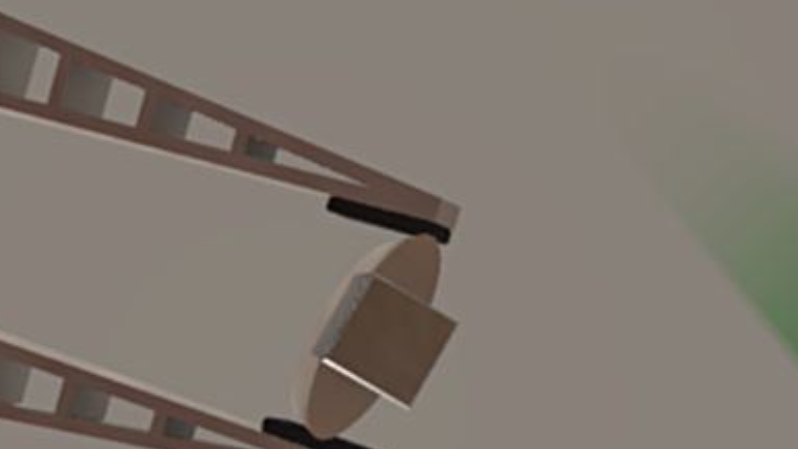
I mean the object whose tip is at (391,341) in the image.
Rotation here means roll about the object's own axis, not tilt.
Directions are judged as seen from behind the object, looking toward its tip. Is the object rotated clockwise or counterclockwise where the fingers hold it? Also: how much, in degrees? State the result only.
13.6° counterclockwise
